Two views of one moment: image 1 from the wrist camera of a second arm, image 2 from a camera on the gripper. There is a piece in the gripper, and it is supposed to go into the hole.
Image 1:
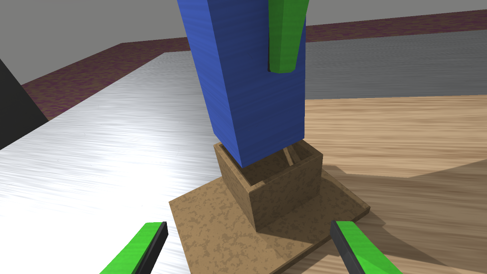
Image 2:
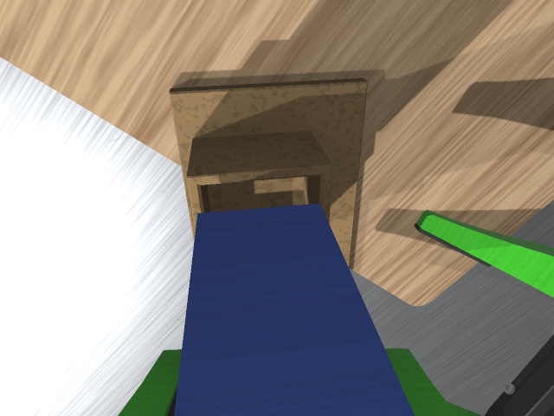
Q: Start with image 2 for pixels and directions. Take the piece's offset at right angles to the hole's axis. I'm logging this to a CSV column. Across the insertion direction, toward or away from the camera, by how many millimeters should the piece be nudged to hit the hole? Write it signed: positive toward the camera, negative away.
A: 2.7
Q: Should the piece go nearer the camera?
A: Yes
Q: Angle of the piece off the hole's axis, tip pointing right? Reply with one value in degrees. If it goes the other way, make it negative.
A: 0.8
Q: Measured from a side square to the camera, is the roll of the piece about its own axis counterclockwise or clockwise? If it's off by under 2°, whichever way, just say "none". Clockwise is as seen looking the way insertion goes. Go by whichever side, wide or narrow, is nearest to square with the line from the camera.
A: clockwise
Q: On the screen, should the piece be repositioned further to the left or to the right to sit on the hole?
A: It should be repositioned further to the right.
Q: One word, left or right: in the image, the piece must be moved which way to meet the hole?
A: right
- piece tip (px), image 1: (256, 137)
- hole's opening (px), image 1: (263, 148)
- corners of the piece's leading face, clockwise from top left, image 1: (216, 135), (265, 114), (301, 139), (243, 167)
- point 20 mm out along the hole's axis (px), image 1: (260, 119)
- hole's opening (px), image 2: (264, 231)
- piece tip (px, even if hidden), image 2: (261, 254)
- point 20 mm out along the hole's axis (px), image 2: (271, 269)
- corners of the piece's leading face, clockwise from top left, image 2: (202, 214), (315, 205), (312, 288), (214, 298)
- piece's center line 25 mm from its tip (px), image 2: (270, 311)
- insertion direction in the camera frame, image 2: [-0.14, -0.51, 0.85]
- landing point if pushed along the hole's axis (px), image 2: (259, 239)
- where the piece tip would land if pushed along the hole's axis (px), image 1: (257, 149)
